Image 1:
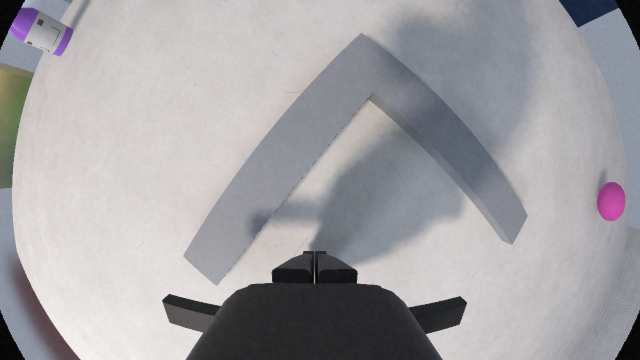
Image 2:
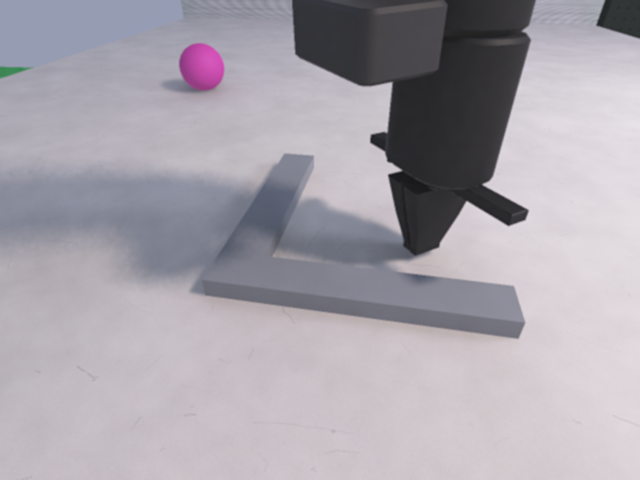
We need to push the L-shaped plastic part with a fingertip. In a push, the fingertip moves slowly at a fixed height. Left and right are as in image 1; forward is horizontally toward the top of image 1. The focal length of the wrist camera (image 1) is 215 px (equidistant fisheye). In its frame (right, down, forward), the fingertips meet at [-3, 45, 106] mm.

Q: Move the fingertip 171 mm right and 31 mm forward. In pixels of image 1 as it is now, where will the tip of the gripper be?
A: [534, 197]

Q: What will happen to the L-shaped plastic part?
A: It slides, and turns counterclockwise by about 20° (seen from above).
